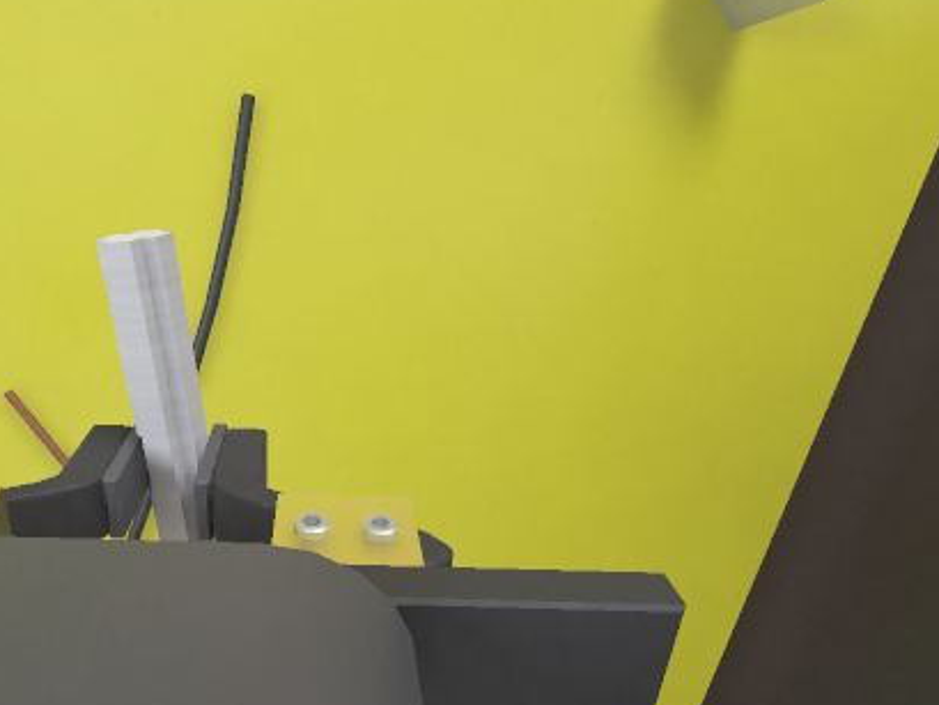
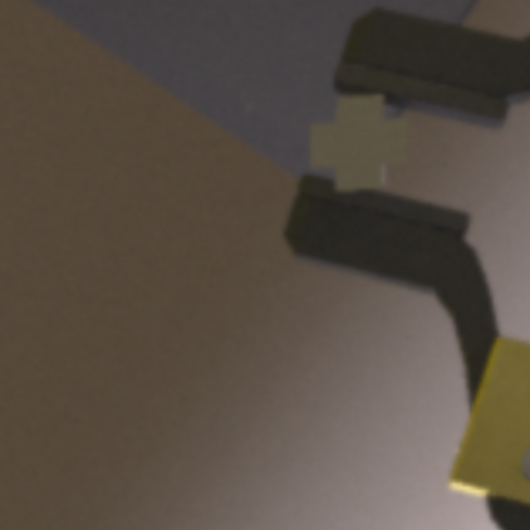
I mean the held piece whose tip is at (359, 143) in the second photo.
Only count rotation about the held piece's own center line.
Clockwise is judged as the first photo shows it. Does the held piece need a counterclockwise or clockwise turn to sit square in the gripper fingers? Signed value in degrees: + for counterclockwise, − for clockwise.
17

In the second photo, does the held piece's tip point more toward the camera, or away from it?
toward
